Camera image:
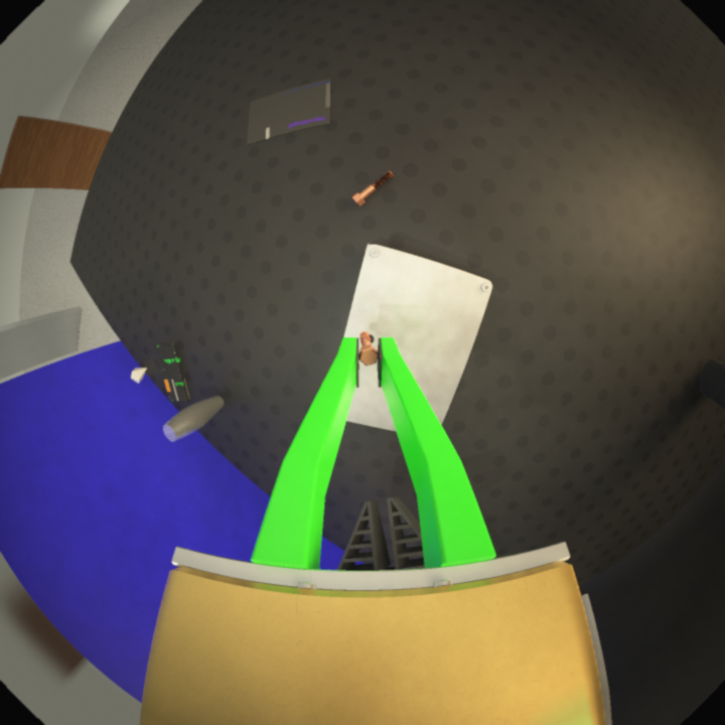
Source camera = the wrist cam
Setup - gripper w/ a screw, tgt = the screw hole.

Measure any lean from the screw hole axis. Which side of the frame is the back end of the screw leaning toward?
Right
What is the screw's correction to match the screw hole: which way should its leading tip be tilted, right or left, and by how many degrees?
Right, 3.3 degrees
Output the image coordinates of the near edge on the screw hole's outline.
(368, 334)
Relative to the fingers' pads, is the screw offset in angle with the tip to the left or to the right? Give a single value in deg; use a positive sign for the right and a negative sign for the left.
-3.5
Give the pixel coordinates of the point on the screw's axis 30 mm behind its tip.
(368, 353)
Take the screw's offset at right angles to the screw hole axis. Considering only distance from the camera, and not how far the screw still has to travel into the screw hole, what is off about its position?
It is too close to the camera
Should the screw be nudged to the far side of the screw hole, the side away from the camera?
Yes
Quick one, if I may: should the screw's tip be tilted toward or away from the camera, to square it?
Away
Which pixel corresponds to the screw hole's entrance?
(369, 339)
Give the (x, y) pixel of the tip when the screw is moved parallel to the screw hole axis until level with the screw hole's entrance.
(364, 330)
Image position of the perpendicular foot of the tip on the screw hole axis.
(369, 344)
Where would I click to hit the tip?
(364, 335)
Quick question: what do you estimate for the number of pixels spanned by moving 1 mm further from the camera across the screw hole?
1.4
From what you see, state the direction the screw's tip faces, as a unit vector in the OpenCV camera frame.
[-0.06, -0.40, 0.91]
